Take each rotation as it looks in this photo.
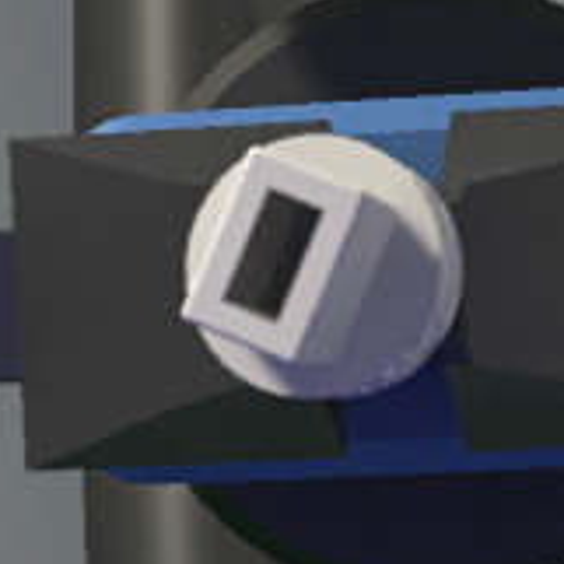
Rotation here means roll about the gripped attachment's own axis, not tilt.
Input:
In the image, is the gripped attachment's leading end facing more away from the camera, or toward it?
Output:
toward
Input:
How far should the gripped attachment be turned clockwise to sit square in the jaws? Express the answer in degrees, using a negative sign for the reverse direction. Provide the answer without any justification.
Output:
-26
